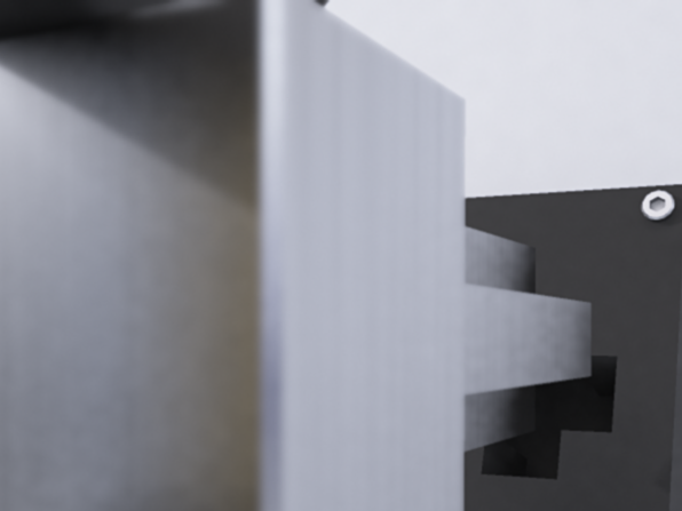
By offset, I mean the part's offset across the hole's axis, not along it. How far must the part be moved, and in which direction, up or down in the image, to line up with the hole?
2.2 mm down
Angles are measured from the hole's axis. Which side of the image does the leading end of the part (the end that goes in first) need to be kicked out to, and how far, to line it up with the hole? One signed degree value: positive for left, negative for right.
3°
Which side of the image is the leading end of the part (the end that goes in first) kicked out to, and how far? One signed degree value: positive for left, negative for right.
-3°
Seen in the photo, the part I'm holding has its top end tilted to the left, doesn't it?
Yes
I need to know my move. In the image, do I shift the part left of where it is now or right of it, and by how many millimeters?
Left of it, 2.7 mm
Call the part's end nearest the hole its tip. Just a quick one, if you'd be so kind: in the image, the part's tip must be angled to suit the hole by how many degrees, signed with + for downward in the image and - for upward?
+18°
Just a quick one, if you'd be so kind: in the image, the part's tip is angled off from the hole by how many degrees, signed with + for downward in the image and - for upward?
-18°
